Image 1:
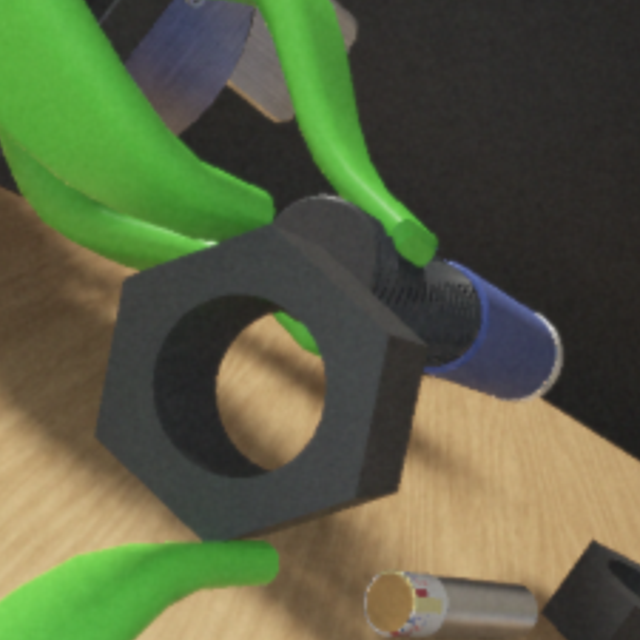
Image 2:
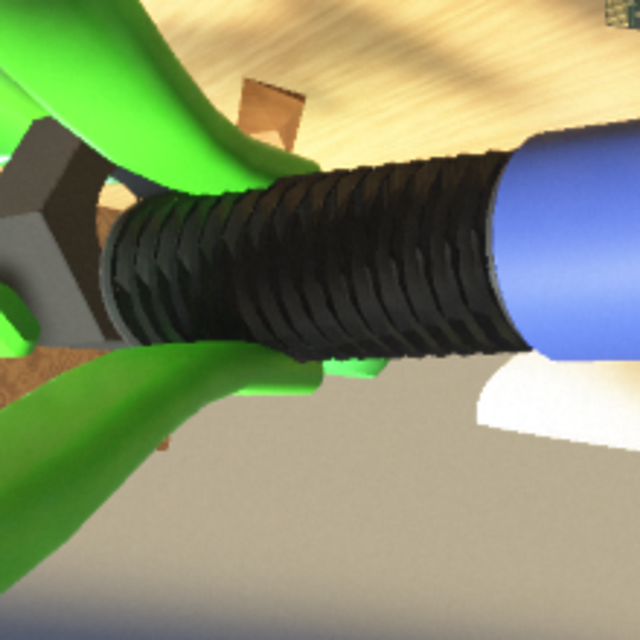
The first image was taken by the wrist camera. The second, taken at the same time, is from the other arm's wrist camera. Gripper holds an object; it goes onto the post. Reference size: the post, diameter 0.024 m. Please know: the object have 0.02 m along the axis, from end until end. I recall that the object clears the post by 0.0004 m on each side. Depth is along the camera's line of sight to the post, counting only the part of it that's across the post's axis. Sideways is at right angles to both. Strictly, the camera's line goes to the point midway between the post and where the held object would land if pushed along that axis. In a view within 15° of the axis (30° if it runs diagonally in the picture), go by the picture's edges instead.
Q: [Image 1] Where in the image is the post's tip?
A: (317, 259)
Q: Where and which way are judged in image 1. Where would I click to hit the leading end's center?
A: (293, 393)
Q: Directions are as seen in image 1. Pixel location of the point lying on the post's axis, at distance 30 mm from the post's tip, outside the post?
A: (236, 219)
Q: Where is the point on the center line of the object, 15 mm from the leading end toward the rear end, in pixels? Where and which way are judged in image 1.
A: (254, 388)
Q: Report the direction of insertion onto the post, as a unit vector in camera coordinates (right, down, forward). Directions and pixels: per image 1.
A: [0.24, 0.01, 0.97]
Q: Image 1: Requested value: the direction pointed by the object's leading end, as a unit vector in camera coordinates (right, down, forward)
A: [0.17, -0.05, 0.98]
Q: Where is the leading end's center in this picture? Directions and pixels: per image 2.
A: (163, 229)
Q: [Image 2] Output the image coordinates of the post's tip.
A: (166, 280)
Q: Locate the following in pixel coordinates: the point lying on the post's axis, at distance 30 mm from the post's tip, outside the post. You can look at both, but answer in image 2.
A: (28, 292)
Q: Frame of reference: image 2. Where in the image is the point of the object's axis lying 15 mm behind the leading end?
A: (110, 237)
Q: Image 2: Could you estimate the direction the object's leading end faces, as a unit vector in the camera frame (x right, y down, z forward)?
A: [0.81, -0.01, -0.59]
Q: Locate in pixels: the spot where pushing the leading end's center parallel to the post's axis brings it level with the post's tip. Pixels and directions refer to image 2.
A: (299, 213)
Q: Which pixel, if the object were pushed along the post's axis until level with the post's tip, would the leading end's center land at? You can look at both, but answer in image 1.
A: (370, 410)
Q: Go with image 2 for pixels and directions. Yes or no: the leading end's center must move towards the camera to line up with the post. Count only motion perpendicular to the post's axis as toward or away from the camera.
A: Yes
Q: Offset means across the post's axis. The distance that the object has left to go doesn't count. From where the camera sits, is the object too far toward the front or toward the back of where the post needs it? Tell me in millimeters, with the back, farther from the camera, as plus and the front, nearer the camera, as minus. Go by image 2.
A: +27.8 mm
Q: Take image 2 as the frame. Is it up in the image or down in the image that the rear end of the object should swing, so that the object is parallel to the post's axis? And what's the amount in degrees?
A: 1° up
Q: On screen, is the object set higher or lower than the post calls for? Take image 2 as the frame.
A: higher
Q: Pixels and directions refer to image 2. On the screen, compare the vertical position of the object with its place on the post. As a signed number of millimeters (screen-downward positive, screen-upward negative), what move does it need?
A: +7.7 mm
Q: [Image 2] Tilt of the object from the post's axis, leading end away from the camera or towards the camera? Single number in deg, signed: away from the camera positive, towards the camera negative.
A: -5
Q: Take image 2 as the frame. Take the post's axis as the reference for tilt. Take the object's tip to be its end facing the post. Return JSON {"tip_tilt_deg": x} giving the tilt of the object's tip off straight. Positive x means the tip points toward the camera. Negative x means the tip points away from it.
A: {"tip_tilt_deg": 5}
